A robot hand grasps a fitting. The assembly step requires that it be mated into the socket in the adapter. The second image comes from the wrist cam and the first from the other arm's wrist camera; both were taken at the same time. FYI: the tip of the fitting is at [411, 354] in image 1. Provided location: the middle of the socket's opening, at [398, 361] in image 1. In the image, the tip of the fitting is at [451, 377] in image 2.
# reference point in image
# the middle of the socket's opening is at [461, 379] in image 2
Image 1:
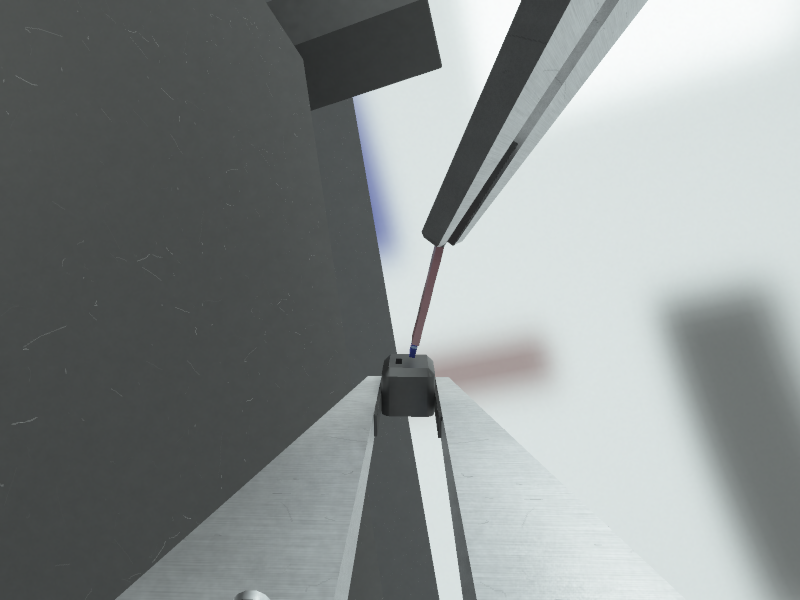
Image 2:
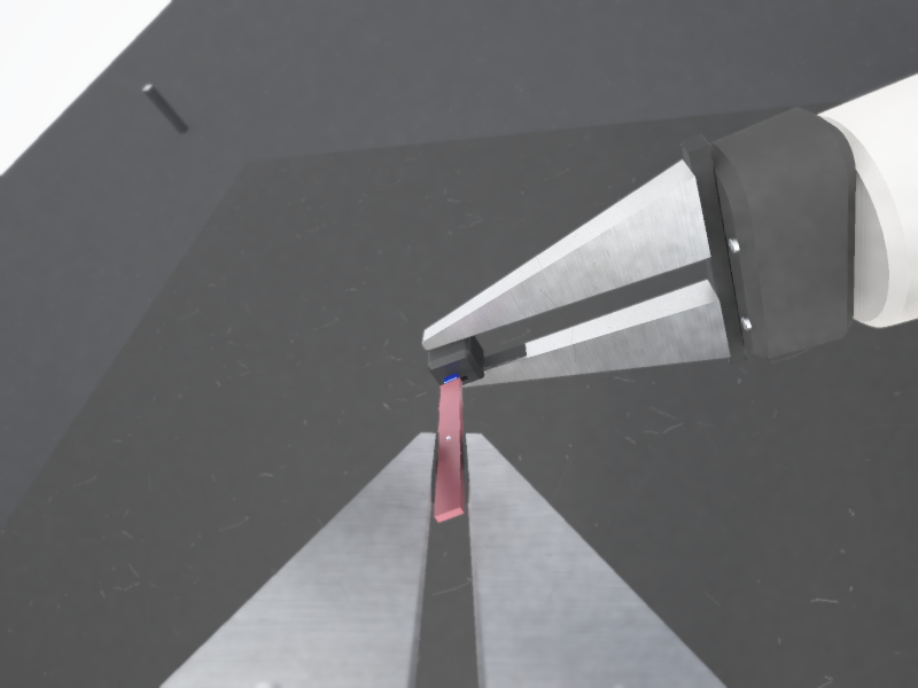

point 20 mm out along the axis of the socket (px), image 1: [399, 303]
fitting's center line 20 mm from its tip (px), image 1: [425, 300]
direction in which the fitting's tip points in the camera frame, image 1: [-0.22, 0.93, 0.30]
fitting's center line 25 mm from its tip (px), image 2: [450, 413]
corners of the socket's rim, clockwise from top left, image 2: [453, 379], [466, 375], [468, 378], [456, 383]
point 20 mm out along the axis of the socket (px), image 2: [460, 417]
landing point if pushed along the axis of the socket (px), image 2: [451, 373]
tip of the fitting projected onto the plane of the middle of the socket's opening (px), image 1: [411, 359]
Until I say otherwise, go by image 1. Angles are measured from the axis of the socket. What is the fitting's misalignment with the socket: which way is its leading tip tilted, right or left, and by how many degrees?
Left, 12 degrees
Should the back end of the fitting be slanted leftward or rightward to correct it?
It should be slanted leftward.
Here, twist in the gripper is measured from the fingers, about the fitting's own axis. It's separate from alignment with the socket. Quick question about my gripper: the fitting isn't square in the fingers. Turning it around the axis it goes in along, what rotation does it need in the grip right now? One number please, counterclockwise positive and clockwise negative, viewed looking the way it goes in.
-27°
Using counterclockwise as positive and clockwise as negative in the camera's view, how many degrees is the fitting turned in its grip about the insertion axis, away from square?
+27°
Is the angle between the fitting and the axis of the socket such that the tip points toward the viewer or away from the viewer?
away
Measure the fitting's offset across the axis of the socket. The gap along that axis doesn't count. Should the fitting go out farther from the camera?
No
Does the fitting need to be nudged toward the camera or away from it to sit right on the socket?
Toward it
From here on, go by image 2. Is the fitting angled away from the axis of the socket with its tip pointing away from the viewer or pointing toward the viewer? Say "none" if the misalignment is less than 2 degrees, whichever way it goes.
away
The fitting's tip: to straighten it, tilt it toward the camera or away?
Toward, by 14°.
